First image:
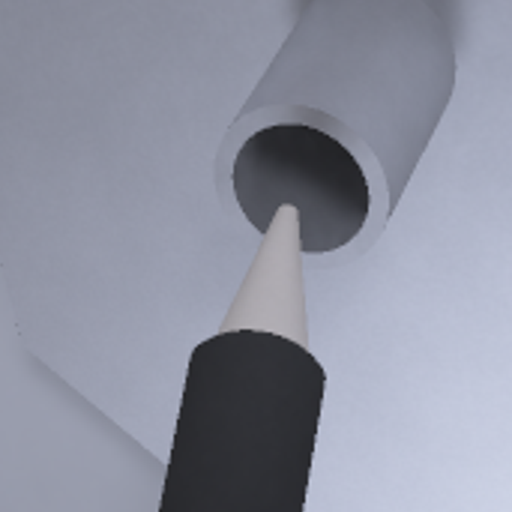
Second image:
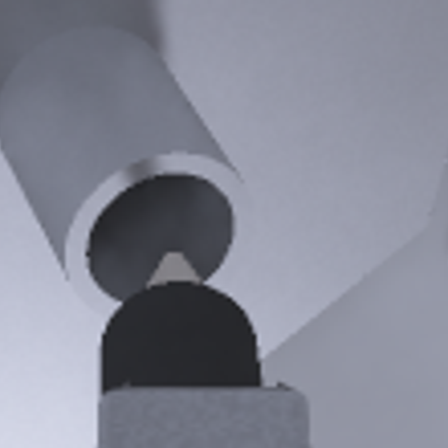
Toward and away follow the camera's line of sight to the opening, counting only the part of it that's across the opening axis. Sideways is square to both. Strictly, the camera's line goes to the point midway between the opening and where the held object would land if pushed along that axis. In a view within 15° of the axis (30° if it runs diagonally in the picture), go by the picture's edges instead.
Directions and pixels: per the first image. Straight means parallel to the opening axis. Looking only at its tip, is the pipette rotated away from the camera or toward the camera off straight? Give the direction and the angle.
Toward the camera, 13°
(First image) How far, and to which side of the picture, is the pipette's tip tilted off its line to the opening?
16° to the left
